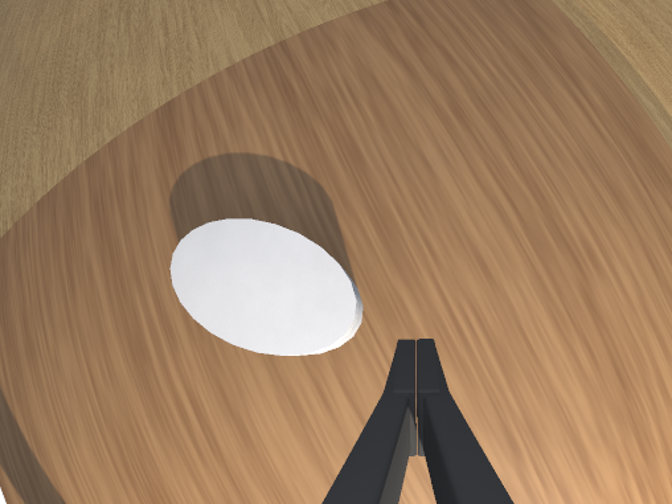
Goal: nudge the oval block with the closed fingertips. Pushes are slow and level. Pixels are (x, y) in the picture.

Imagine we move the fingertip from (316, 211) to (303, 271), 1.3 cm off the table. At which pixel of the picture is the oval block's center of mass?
(261, 287)

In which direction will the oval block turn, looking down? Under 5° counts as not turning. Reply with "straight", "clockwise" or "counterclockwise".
clockwise
